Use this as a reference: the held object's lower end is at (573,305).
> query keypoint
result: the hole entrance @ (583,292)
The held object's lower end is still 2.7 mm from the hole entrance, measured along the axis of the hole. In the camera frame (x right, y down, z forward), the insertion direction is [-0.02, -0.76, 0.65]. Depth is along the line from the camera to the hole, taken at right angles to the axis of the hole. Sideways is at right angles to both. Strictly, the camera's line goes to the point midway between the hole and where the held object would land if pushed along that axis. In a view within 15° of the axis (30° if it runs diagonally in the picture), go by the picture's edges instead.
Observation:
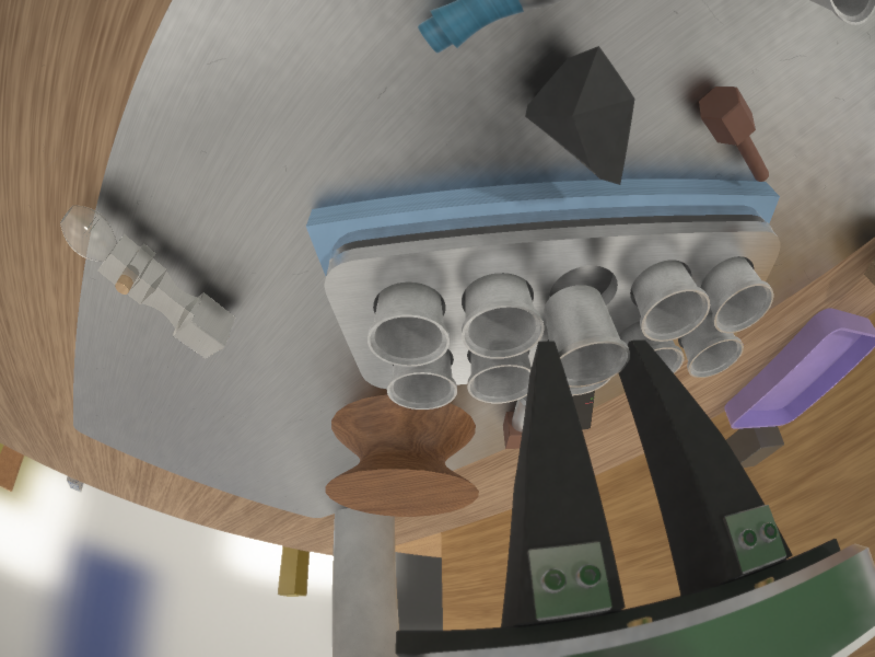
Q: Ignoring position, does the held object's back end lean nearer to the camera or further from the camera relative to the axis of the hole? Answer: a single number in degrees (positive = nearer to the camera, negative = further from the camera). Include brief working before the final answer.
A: Leading end at (573,305)
20 mm back along its center line: (585,347)
If it were straight, that would be at (585,346)
The difference has a component of 1.7 px further from the camera
At about 1.57 px/mm, that's 1.7 / 1.57 = 1.1 mm
Its back end leans asin(1.1 / 20) = 3° that way, so its leading end points nearer to the camera
So: -3

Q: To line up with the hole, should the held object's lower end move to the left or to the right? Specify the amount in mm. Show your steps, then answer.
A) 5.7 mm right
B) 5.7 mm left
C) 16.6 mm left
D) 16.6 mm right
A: Leading end at (573,305), hole at (583,292)
Gap along the axis ≈ 2.7 mm
Pushed straight in, it lands at (571,300)
Its miss has a component of 14.2 px to the left
Scale that way ≈ 2.51 px/mm
Offset = 14.2 / 2.51 = 5.7 mm
So: A

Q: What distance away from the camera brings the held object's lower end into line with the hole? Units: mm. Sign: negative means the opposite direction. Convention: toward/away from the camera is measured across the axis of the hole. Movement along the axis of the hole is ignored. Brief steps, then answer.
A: Leading end at (573,305), hole at (583,292)
Gap along the axis ≈ 2.7 mm
Pushed straight in, it lands at (571,300)
Its miss has a component of 4.0 px further from the camera
Scale that way ≈ 1.69 px/mm
Offset = 4.0 / 1.69 = 2.4 mm
So: -2.4

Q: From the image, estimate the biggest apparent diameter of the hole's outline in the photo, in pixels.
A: 70 px

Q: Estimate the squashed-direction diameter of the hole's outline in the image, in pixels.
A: 48 px

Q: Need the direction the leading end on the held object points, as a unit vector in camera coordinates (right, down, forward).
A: [-0.04, -0.79, 0.61]

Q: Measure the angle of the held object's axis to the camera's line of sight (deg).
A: 53°

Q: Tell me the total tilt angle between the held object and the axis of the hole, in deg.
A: 3°
